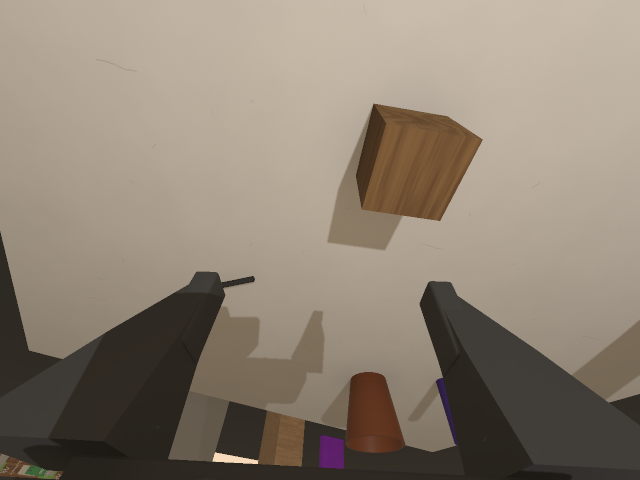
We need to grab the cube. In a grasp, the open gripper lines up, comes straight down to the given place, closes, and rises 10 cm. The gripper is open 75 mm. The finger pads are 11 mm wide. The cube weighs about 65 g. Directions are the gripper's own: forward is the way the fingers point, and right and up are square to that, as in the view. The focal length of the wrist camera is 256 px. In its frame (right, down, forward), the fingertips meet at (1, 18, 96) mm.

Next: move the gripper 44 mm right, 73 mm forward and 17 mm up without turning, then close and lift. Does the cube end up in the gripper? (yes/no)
yes

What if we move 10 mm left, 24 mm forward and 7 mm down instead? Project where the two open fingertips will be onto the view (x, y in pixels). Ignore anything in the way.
(222, 255) and (383, 261)

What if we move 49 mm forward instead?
(254, 214) and (396, 219)
